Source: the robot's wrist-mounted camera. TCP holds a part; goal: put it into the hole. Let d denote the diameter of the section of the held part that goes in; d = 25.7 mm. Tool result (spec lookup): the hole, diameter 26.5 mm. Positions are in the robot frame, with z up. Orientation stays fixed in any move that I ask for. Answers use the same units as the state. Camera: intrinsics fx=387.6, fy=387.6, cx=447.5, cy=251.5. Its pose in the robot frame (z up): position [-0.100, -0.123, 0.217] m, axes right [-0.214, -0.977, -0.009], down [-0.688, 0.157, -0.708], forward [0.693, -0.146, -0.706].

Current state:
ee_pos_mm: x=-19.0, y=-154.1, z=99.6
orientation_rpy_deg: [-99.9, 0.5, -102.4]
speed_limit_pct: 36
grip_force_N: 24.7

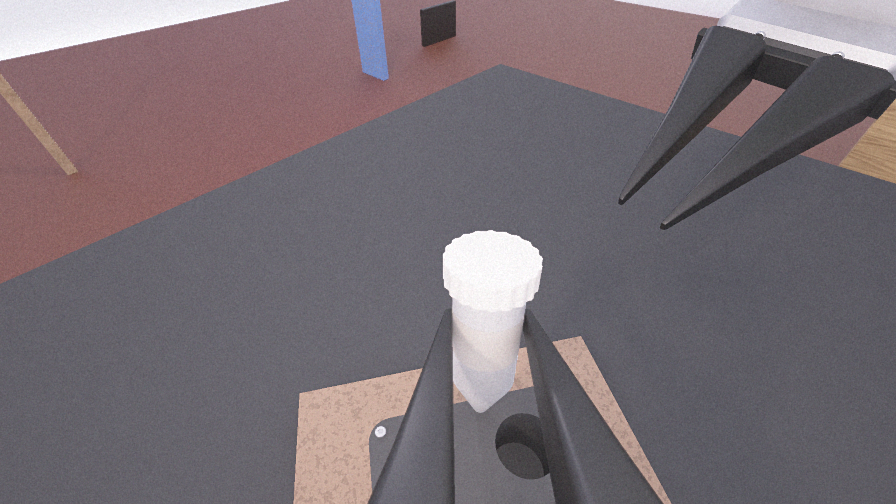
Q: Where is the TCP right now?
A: x=-19.0, y=-154.1, z=99.6
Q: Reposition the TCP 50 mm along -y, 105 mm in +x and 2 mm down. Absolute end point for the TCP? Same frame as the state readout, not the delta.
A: x=86.0, y=-204.1, z=97.6
